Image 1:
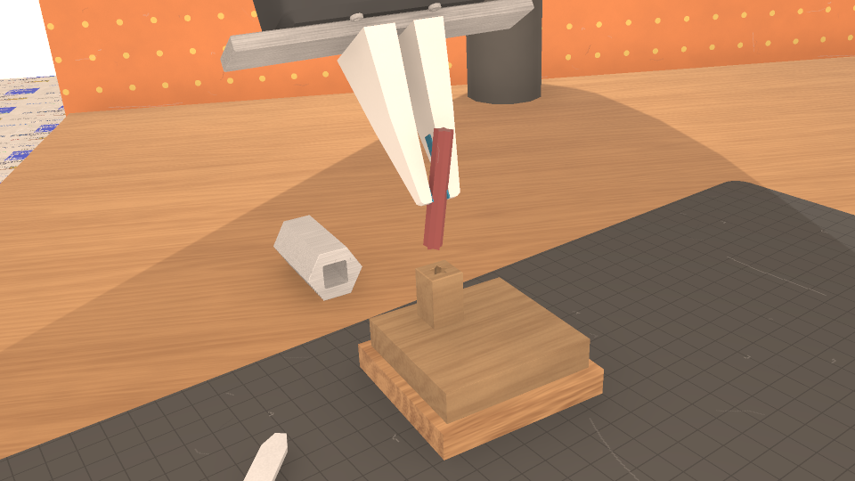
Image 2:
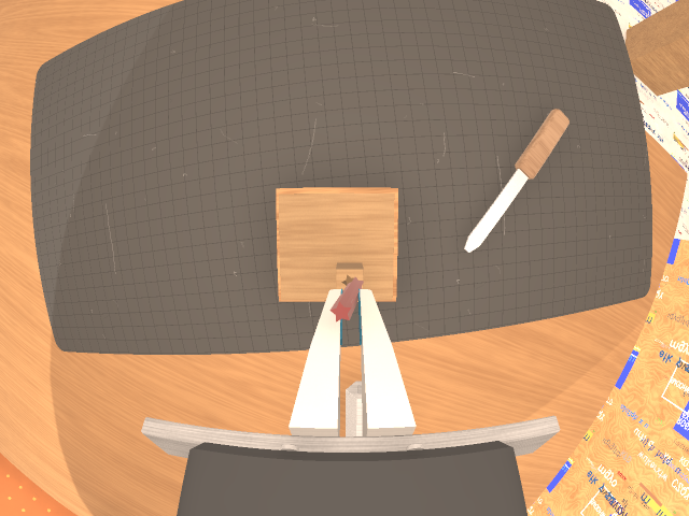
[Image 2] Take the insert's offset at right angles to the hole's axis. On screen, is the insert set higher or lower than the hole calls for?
higher
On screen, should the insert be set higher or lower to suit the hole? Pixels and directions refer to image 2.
lower
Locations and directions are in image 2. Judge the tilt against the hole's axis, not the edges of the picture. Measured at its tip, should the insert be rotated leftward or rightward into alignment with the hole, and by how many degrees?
Leftward, 8.0°
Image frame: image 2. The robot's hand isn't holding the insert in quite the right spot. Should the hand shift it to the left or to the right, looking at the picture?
It should shift it to the left.
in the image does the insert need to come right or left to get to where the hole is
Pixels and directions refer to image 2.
left
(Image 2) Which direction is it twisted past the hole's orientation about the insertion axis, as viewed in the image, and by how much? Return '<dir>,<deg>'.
clockwise,8.4
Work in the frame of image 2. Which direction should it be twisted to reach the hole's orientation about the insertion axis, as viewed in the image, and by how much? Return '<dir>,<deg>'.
counterclockwise,8.4
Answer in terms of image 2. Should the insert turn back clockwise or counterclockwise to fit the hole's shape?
counterclockwise
